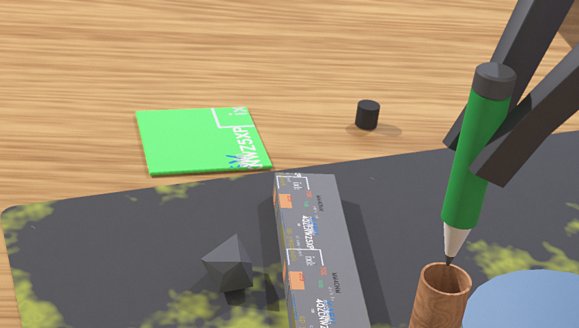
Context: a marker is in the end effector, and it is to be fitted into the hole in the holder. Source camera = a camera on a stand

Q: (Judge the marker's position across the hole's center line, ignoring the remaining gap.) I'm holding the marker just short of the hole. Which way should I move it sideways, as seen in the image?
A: Right.
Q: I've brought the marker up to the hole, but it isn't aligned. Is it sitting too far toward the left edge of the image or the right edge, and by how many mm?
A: The left edge, 0.8 mm
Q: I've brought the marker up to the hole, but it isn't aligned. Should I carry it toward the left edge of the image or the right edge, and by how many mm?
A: The right edge, 0.8 mm
